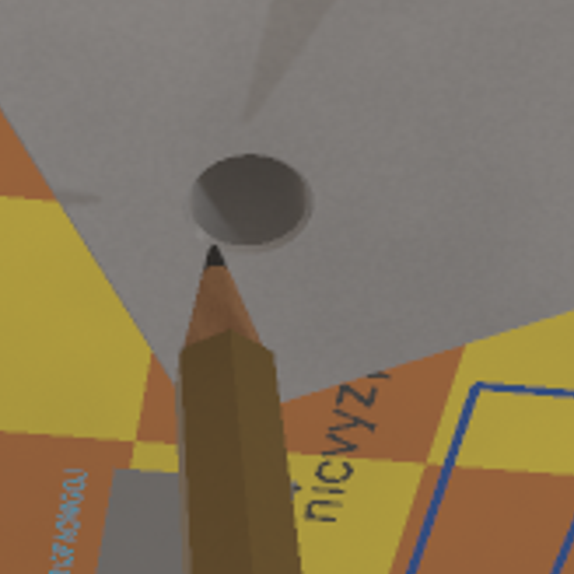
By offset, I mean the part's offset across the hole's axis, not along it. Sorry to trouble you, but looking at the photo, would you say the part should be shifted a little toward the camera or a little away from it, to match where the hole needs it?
away
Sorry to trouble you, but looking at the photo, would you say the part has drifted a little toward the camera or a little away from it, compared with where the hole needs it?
toward
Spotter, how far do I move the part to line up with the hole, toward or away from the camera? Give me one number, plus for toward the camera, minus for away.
-1 mm
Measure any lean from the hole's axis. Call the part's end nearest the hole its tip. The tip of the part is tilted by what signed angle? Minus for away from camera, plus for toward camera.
-5°
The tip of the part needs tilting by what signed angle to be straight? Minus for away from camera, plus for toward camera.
+5°
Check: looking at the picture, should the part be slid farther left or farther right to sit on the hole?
Farther right
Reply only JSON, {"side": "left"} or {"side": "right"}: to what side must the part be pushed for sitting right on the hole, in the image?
{"side": "right"}
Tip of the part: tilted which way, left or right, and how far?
2° to the left
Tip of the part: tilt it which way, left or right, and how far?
2° to the right
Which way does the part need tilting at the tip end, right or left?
Right
